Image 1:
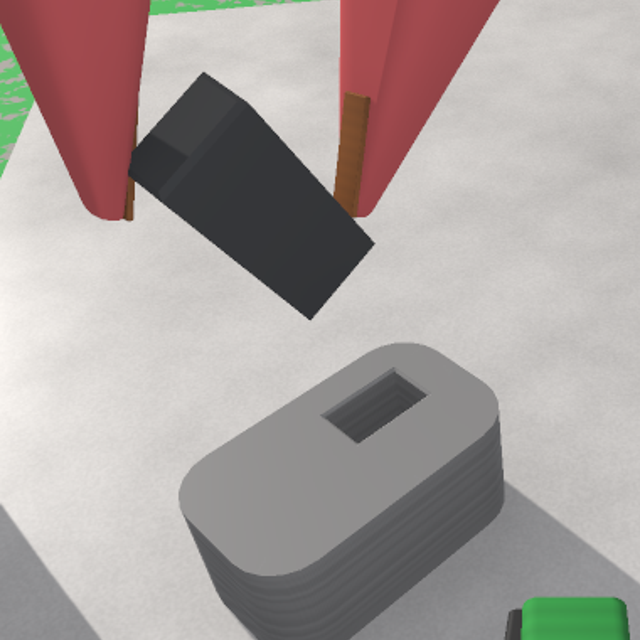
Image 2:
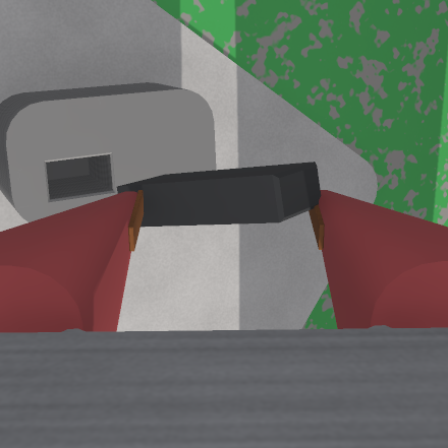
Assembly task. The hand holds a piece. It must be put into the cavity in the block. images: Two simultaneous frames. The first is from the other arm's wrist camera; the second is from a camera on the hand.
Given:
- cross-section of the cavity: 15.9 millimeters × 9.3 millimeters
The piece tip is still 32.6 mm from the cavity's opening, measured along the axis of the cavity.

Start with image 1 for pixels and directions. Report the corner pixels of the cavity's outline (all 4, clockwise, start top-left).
(324, 415), (393, 369), (427, 393), (357, 442)
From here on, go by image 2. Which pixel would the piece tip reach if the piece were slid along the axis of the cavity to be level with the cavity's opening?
(98, 172)
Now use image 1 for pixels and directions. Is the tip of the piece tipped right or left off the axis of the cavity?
right
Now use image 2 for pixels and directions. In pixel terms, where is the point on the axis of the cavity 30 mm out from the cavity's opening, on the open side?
(118, 203)
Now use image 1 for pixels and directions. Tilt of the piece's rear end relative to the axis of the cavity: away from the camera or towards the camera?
towards
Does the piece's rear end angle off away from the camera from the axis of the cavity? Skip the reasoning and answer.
no
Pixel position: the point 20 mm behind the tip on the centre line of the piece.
(260, 208)
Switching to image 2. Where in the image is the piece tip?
(142, 200)
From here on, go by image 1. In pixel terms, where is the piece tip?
(326, 269)
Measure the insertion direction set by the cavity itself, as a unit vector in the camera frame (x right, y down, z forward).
[0.02, 0.73, 0.68]
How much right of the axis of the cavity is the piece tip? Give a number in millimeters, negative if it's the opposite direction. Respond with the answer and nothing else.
-4
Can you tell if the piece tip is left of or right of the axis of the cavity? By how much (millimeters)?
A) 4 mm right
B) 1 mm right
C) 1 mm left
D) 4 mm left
D
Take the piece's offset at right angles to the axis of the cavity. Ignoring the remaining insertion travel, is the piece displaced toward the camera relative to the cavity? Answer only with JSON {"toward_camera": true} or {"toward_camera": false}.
{"toward_camera": true}
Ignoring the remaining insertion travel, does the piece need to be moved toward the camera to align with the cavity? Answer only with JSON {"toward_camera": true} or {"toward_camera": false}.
{"toward_camera": false}
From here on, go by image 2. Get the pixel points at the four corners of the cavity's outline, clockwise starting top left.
(46, 162), (110, 154), (113, 190), (50, 200)
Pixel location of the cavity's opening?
(80, 177)
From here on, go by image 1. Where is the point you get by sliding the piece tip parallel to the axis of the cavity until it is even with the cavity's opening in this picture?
(358, 419)
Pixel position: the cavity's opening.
(376, 404)
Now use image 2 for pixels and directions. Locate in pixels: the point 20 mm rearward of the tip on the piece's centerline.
(218, 195)
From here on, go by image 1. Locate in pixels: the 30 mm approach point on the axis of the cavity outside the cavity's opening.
(350, 268)
